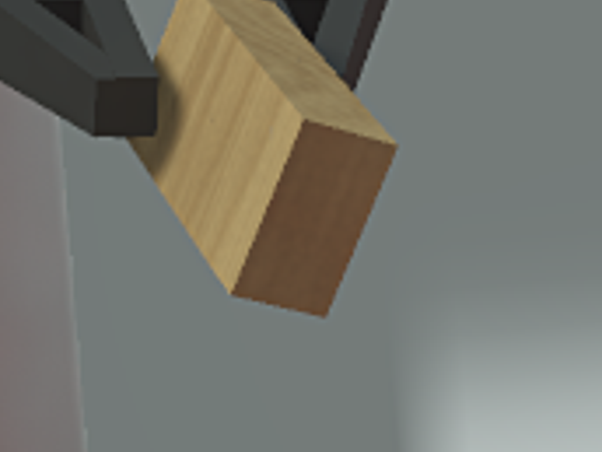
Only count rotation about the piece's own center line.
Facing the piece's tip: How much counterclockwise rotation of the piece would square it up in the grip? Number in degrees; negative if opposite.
19
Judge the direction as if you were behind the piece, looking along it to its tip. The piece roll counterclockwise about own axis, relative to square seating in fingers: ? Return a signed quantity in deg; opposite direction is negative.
19
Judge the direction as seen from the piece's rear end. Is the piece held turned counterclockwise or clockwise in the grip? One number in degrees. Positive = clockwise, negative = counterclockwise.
-19
